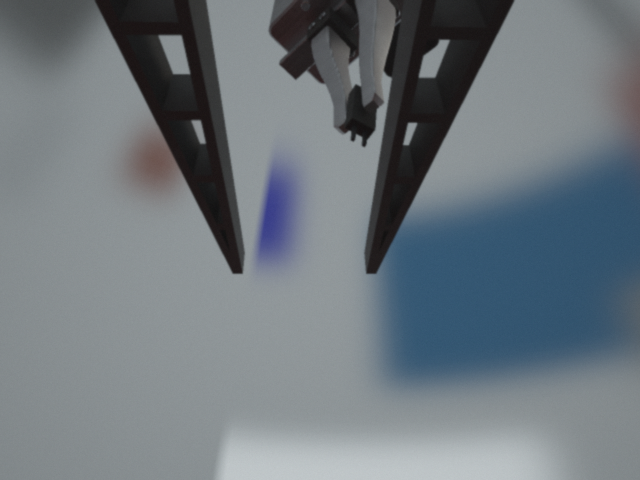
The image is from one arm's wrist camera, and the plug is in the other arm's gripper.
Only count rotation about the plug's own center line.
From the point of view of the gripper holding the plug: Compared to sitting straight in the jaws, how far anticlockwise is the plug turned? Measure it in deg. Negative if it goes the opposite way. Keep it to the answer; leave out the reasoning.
-18
